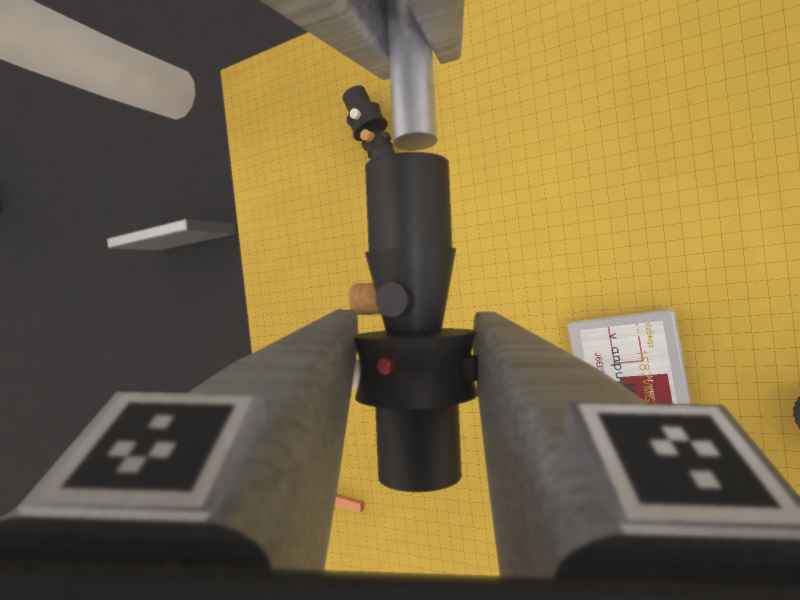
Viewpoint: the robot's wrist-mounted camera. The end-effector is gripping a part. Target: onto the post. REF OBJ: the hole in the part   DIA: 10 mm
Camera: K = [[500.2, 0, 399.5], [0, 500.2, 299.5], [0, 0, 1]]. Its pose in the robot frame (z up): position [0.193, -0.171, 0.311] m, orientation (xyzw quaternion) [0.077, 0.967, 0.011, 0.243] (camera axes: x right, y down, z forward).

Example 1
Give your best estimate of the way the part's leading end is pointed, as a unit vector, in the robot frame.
[-0.11, -0.99, -0.03]
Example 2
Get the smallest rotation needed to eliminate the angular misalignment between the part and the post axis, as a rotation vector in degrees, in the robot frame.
[6, -1, 4]
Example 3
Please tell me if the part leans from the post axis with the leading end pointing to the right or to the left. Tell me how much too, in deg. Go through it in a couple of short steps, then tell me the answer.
Leading end at (406, 163)
50 mm back along its center line: (416, 399)
If it were straight, that would be at (419, 404)
The difference has a component of 2.9 px to the left
At about 4.85 px/mm, that's 2.9 / 4.85 = 0.6 mm
Its back end leans asin(0.6 / 50) = 1° that way, so its leading end points to the right
Answer: Right, 1°
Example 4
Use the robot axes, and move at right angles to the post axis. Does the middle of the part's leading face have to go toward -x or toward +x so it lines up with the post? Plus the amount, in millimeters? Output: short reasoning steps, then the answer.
Move to the right ≈ 2.0 mm, along [-0.89, 0.10, -0.44]
Move away from the viewer ≈ -1.3 mm, along [0.45, 0.09, -0.89]
x: 2.0 × -0.89 + -1.3 × 0.45 = -2.4 mm
Answer: -x, 2.4 mm
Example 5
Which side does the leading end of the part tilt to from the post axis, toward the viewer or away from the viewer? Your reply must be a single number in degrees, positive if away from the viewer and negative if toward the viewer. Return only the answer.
-7
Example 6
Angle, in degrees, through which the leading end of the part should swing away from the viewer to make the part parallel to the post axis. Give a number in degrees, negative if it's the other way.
7
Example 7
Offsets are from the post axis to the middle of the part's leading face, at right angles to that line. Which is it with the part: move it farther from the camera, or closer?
Move it closer to the camera, 1.3 mm.
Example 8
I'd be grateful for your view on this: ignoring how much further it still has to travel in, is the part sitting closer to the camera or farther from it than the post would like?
farther
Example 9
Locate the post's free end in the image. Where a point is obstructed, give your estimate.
(415, 141)
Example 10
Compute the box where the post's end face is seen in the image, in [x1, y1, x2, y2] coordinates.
[393, 132, 437, 150]
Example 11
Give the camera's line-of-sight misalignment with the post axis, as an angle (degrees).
67°
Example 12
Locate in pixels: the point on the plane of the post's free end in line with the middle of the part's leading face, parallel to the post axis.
(405, 145)
